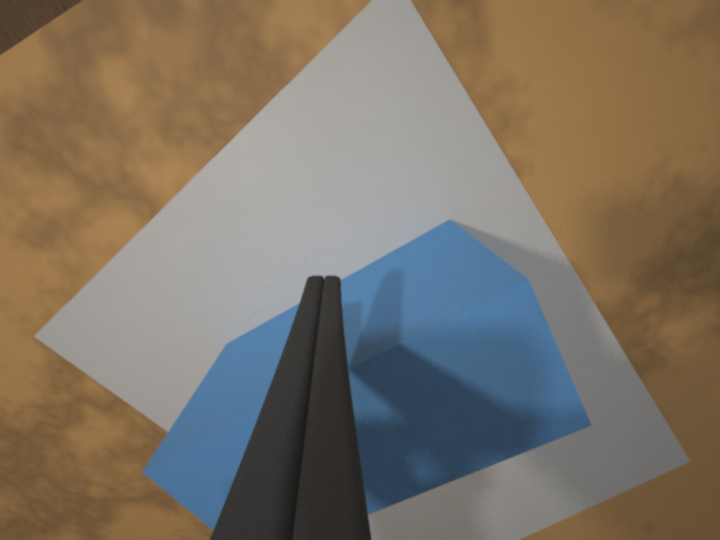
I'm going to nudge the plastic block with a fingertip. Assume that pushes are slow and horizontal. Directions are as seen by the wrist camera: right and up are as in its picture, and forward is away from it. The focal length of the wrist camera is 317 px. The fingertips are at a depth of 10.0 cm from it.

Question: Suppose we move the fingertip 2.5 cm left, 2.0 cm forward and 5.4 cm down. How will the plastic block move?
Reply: It slides, and turns counterclockwise by about 15° (seen from above).

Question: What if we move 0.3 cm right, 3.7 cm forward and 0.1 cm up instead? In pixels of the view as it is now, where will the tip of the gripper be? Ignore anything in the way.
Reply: [340, 275]

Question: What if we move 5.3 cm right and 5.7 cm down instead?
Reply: [492, 460]

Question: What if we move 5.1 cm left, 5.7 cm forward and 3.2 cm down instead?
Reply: [235, 341]

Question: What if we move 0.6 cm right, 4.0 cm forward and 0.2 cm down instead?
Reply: [347, 282]
